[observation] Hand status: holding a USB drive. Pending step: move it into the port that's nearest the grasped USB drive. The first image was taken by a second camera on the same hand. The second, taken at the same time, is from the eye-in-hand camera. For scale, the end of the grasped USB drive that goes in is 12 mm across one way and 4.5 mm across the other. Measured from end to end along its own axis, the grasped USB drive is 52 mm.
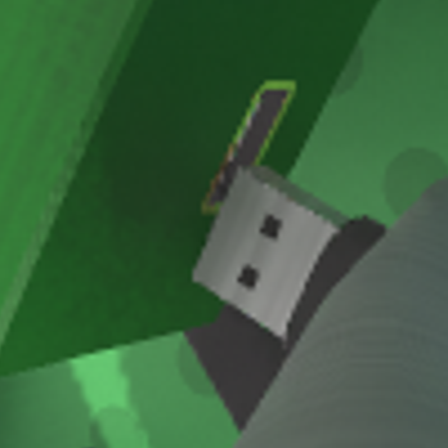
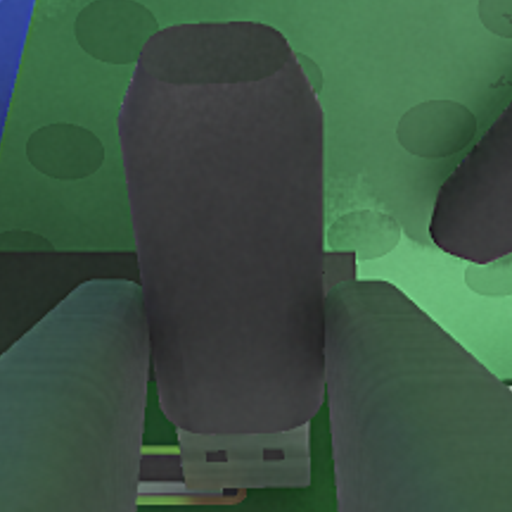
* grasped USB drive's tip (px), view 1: [225, 220]
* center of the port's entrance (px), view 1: [248, 147]
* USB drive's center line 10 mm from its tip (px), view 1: [308, 273]
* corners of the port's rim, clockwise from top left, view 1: [263, 88], [290, 88], [234, 202], [205, 205]
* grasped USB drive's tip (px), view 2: [247, 469]
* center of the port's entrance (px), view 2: [173, 475]
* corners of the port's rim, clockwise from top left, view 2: [110, 453], [238, 453], [238, 497], [107, 497]
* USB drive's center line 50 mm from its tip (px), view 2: [216, 71]
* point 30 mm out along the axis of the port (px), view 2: [161, 270]
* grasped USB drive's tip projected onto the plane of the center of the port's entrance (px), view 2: [247, 477]
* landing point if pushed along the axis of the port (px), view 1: [214, 212]

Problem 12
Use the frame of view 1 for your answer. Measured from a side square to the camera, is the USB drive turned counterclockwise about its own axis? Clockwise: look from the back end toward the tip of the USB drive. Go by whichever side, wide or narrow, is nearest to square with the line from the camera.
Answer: yes

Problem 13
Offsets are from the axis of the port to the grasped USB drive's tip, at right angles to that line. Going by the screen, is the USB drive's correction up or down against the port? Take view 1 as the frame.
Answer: The correction is up on the screen.

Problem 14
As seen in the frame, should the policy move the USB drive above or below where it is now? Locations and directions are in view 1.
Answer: Above

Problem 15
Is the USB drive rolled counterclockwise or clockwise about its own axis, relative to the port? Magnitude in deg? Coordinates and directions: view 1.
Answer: 0 deg

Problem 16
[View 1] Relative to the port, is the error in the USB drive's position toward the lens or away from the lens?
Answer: Away from the lens

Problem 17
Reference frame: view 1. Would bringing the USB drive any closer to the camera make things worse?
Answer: No

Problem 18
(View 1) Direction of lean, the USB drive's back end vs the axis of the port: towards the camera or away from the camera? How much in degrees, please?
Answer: towards, 1 deg

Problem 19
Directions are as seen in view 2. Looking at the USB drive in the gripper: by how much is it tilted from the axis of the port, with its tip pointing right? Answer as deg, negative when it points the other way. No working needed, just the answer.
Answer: 3

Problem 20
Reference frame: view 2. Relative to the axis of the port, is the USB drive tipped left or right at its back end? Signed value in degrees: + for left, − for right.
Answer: 3
